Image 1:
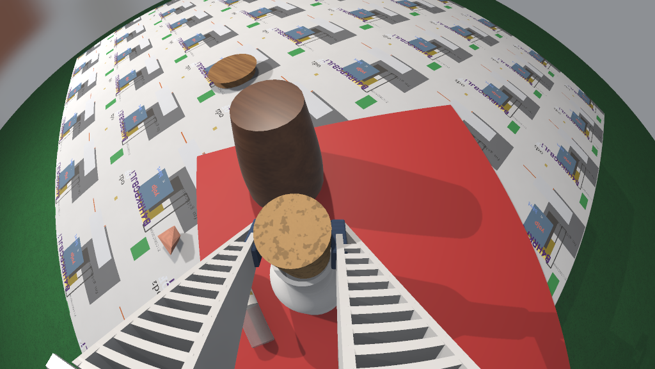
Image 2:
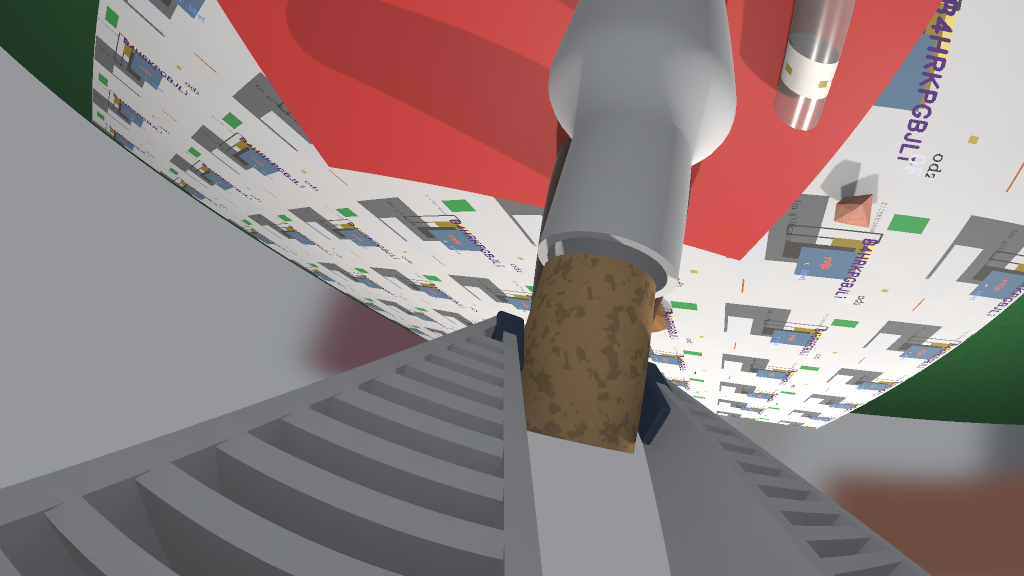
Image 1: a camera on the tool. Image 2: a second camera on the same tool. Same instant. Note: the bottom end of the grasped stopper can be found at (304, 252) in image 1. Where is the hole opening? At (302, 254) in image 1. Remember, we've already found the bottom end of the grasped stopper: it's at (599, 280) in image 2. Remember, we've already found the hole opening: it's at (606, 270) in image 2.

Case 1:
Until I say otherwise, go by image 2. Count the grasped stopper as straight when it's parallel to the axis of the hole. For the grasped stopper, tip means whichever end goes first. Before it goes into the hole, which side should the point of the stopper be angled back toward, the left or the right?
It should be angled back toward the right.
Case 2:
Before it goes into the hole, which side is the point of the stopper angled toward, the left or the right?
It's angled toward the left.
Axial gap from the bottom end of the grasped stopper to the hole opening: 3 mm
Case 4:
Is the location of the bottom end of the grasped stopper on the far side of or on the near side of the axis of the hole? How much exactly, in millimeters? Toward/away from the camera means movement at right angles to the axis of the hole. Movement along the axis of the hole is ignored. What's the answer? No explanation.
Near side, 1 mm
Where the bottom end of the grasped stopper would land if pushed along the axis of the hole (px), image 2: (602, 268)
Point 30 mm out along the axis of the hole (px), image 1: (295, 235)
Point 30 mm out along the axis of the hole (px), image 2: (572, 398)
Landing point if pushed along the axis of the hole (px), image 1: (304, 254)
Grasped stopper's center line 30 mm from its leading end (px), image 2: (570, 413)
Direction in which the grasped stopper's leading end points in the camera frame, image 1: [0.05, 0.48, 0.87]
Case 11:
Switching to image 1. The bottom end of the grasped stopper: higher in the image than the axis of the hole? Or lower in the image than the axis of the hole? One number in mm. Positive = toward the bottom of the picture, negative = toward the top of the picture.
0
